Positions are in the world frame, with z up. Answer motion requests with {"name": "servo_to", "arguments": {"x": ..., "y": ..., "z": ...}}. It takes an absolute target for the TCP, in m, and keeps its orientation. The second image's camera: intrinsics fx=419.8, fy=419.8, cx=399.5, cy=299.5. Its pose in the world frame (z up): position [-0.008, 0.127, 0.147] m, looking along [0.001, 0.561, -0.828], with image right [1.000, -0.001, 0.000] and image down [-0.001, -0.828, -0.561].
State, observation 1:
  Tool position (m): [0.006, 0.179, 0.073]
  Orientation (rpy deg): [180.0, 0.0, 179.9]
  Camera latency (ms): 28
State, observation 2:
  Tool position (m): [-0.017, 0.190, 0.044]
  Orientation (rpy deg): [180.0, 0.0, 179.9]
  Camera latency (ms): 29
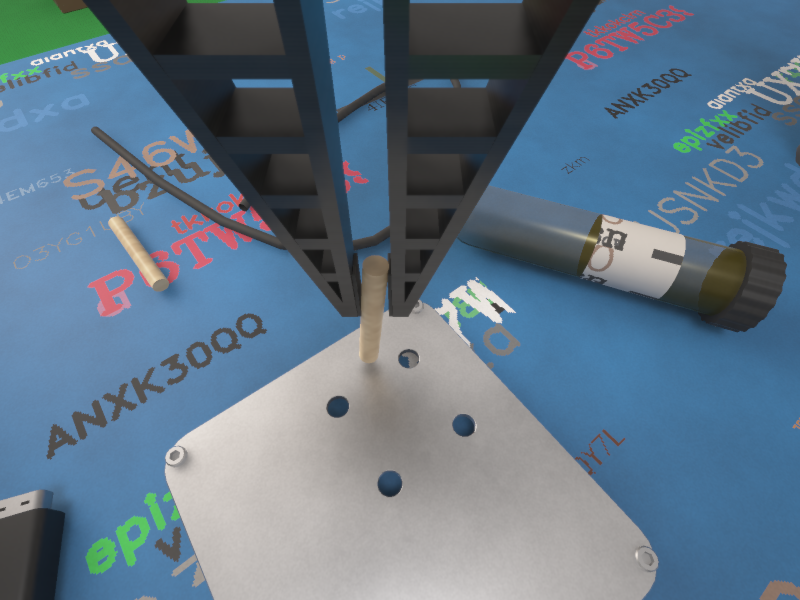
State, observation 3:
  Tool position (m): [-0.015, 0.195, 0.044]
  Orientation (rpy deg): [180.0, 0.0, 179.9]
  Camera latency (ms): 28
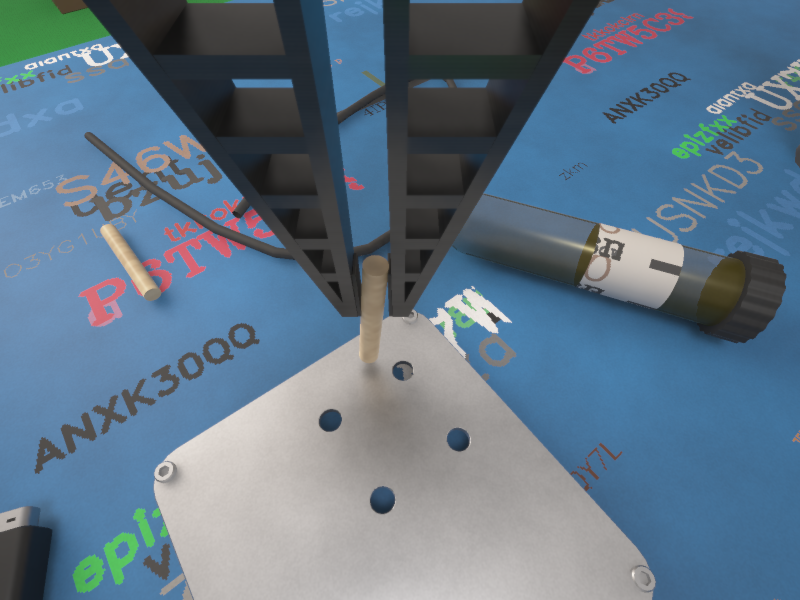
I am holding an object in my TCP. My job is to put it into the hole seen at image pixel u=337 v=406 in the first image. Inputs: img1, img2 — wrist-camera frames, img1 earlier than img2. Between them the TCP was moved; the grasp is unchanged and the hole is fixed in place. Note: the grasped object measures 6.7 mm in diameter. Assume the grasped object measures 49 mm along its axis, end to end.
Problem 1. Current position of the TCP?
[-0.015, 0.195, 0.044]
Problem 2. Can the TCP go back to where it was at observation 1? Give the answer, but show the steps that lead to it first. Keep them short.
Now at [-0.015, 0.195, 0.044]
Move by [0.021, -0.016, 0.029]
x: -0.015 + 0.021 = 0.006
y: 0.195 - 0.016 = 0.179
z: 0.044 + 0.029 = 0.073
Answer: {"name": "servo_to", "arguments": {"x": 0.006, "y": 0.179, "z": 0.073}}
